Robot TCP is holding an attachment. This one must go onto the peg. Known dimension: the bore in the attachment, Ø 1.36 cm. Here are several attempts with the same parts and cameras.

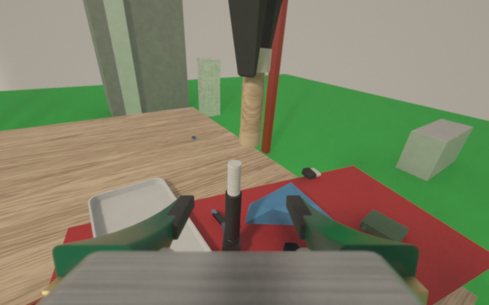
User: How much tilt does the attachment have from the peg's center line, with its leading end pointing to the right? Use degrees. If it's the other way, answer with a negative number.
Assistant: 0
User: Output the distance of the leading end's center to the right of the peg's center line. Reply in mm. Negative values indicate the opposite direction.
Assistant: 13.1

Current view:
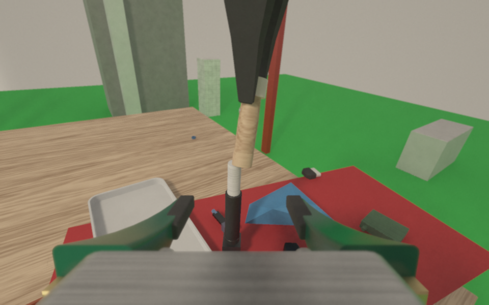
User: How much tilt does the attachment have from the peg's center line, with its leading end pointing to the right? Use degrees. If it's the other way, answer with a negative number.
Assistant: -6
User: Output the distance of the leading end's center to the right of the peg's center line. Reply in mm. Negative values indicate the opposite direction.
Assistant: 6.8

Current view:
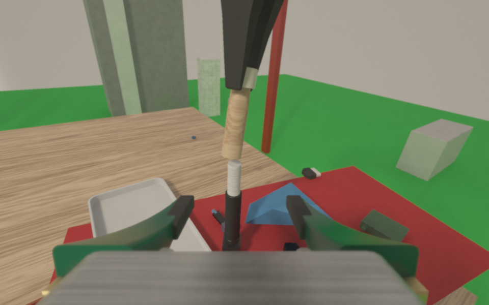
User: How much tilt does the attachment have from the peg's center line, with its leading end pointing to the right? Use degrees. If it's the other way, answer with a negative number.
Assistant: -6
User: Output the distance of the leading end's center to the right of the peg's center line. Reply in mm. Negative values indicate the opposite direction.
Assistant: -3.7

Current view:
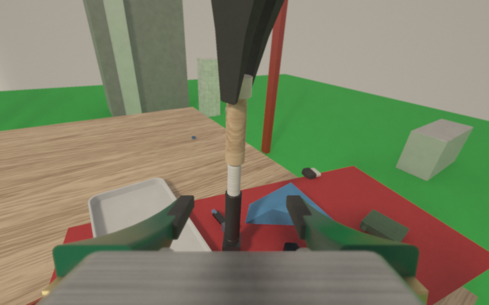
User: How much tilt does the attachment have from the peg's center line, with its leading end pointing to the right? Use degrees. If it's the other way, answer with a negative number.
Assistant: 0
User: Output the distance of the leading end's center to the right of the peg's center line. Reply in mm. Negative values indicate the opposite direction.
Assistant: 0.0

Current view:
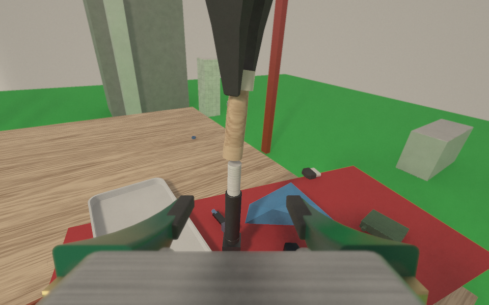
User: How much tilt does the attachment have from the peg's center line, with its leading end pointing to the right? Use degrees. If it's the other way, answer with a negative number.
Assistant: -4
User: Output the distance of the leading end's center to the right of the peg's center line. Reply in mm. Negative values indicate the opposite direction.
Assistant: -2.5

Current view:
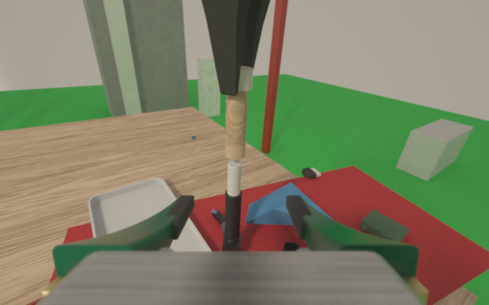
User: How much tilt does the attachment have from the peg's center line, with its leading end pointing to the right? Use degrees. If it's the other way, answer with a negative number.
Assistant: 0
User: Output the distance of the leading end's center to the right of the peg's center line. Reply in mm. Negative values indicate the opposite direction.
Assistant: 0.0

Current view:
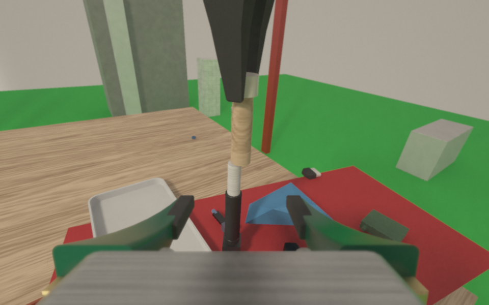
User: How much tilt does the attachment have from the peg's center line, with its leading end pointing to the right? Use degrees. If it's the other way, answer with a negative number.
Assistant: 1
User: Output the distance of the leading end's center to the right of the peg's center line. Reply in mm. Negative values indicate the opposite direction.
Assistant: 5.5

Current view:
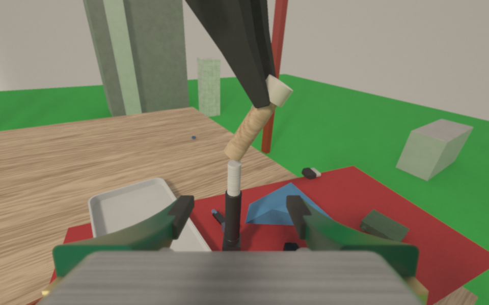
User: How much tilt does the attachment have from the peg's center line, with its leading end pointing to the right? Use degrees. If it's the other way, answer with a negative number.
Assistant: -29
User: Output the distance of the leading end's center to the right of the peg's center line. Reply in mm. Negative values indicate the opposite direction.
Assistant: -2.5
